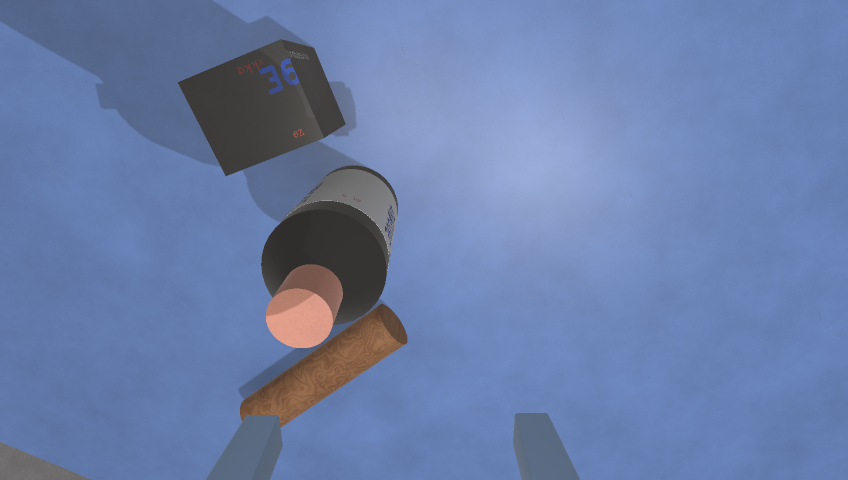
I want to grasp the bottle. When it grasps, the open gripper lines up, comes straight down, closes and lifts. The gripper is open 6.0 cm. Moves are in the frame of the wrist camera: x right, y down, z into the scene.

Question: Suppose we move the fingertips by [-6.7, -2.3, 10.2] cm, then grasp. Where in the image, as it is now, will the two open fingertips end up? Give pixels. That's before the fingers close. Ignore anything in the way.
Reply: [202, 295] and [330, 294]

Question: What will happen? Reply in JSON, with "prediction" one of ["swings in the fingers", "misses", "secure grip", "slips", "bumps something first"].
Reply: {"prediction": "bumps something first"}

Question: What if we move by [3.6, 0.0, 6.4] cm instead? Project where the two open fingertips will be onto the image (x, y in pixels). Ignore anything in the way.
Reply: [422, 365] and [575, 364]

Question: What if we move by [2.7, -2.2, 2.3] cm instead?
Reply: [393, 329] and [589, 327]

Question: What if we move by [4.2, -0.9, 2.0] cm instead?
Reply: [441, 374] and [642, 372]

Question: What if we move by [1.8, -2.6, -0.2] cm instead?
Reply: [350, 330] and [586, 329]
